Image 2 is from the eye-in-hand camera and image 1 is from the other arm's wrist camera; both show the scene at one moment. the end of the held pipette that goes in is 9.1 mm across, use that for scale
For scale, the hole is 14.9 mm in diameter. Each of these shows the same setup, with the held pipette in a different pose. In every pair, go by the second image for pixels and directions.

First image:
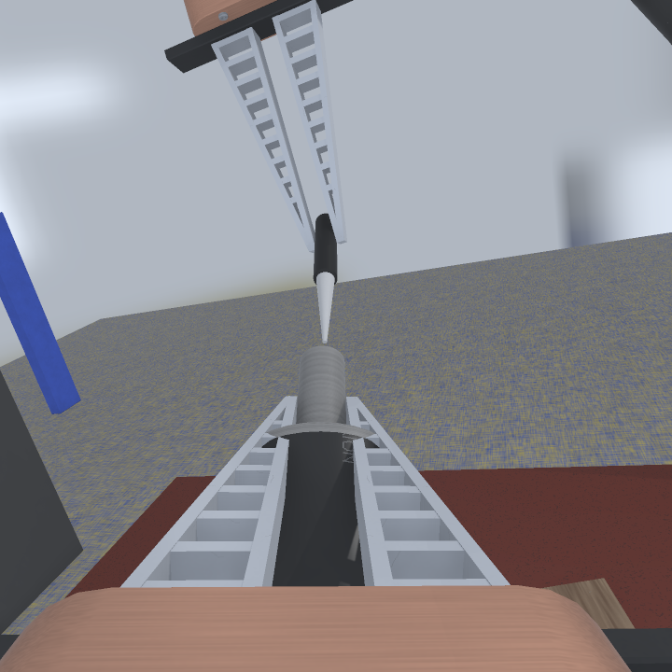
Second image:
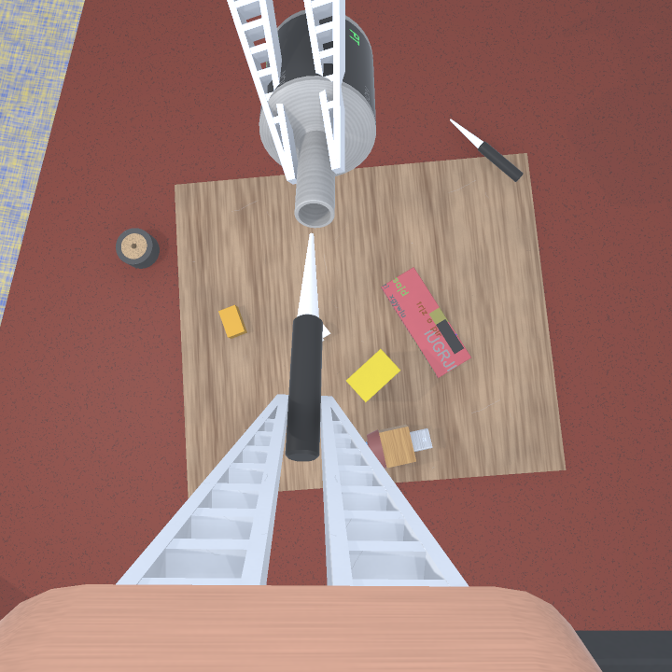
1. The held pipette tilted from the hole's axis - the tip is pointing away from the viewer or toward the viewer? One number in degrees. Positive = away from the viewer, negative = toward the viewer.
0

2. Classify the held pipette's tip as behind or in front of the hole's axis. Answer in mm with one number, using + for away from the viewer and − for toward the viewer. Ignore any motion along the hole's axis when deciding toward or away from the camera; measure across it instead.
+0.1

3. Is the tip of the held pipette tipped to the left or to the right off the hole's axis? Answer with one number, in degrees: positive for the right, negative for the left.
0
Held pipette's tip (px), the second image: [311, 234]
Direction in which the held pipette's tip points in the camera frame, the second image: [0.00, -0.87, 0.50]
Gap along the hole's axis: 11.5 mm

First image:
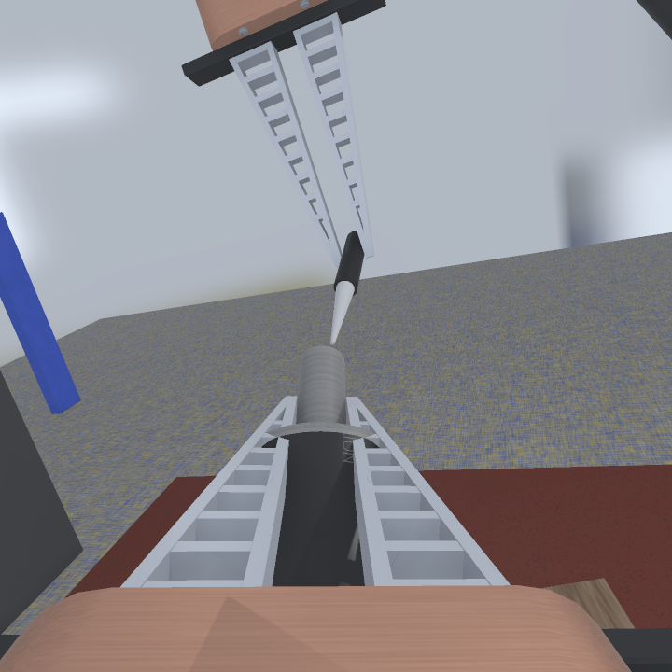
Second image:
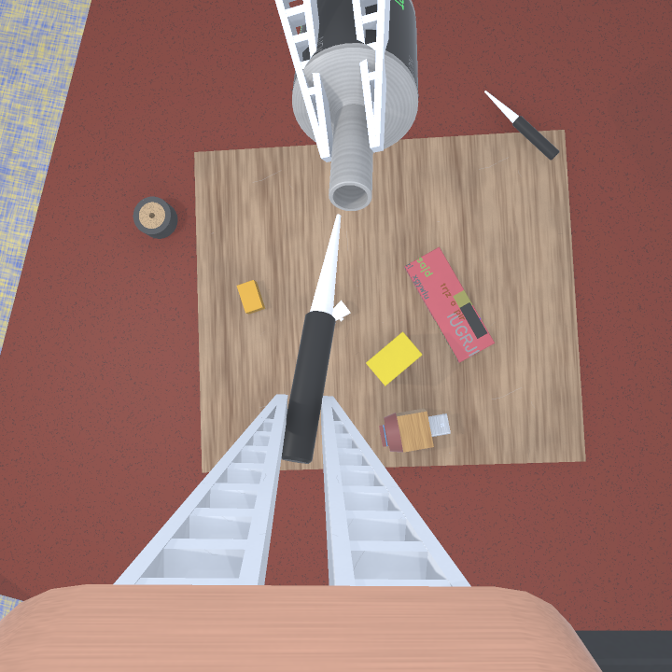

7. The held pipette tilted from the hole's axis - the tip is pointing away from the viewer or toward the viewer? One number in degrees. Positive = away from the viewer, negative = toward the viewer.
-8

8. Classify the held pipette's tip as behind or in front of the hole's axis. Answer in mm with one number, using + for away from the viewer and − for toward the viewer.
+0.3

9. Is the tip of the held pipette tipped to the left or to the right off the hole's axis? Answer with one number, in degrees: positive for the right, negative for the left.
+6
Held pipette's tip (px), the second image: [338, 215]
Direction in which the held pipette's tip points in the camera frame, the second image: [0.15, -0.94, 0.31]
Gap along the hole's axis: 9.8 mm
